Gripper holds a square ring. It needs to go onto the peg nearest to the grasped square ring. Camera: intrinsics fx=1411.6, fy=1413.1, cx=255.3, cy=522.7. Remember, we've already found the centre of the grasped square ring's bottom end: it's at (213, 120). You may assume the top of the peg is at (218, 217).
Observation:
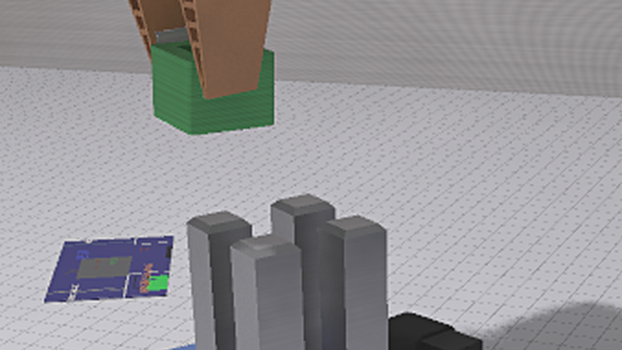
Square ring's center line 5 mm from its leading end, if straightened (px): (211, 103)
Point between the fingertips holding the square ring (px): (206, 86)
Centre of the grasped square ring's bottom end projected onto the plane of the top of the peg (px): (219, 221)
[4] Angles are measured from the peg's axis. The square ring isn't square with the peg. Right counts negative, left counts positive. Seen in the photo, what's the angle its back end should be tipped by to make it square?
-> 3°
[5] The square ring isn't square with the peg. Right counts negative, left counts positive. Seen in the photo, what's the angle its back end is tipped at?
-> -3°
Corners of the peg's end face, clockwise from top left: (194, 216), (226, 210), (243, 218), (210, 225)
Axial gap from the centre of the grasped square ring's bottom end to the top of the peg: 3.14 cm
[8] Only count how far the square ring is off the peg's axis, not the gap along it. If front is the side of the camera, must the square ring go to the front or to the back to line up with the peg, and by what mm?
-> To the back, 4.1 mm.
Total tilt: 3 deg
